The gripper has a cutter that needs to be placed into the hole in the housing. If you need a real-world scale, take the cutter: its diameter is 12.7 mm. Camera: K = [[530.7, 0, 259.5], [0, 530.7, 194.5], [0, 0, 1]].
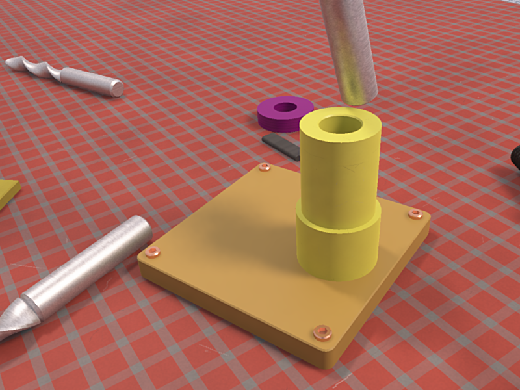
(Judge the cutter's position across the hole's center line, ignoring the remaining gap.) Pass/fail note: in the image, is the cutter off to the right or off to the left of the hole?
Off to the right
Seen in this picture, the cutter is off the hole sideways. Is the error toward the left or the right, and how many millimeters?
Toward the right, 6.1 mm
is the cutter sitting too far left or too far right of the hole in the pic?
too far right
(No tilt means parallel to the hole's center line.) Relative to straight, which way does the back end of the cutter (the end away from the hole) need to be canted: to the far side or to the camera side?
Far side
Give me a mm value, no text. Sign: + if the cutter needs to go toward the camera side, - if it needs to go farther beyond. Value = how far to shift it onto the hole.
17.9
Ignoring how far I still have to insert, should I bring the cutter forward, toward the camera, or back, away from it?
I should bring it forward.
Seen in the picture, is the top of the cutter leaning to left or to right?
left
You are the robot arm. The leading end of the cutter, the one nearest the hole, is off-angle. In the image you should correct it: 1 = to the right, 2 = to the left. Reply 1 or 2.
2
